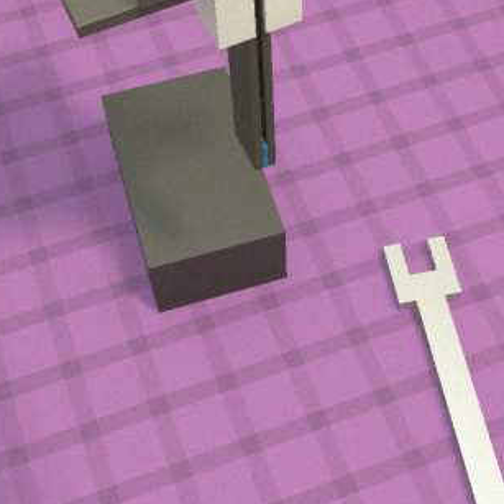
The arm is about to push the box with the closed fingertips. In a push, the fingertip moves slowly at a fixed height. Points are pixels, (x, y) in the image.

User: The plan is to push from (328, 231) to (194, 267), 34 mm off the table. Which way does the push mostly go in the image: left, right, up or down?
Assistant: left

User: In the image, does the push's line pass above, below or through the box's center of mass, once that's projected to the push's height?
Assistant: Below it

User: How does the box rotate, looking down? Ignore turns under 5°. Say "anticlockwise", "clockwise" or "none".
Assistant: clockwise
